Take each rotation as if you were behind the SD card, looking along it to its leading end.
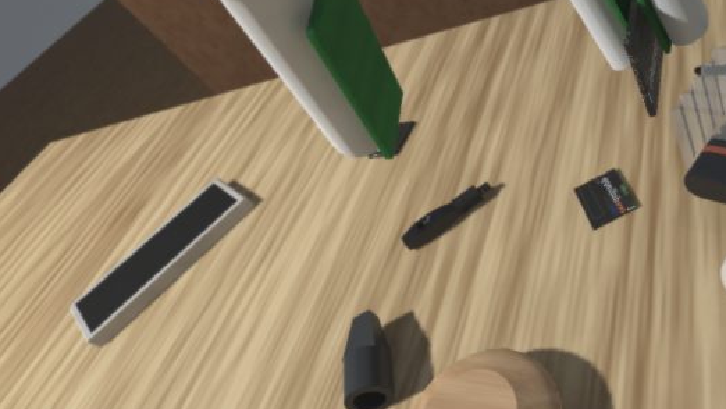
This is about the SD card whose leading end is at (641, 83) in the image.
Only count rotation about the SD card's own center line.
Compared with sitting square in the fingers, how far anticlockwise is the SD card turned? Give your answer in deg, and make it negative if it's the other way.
10

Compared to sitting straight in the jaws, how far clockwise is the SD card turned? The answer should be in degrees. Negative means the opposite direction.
-10
